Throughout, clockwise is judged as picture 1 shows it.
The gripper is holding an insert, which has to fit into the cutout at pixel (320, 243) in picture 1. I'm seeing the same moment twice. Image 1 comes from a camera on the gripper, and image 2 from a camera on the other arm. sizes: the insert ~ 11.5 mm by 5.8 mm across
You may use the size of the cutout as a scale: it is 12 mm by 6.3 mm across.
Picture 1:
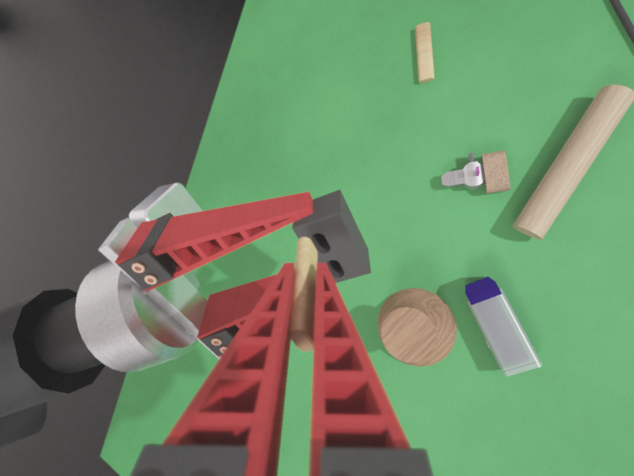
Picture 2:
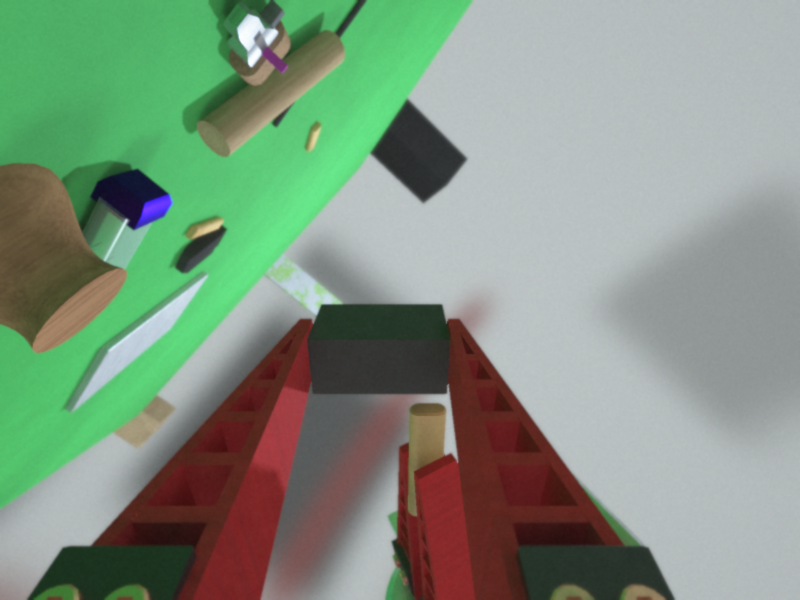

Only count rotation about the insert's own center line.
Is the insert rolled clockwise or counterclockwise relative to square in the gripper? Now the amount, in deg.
23° counterclockwise
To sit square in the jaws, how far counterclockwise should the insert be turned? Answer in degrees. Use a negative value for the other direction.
-23
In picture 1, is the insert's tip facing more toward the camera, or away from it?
away
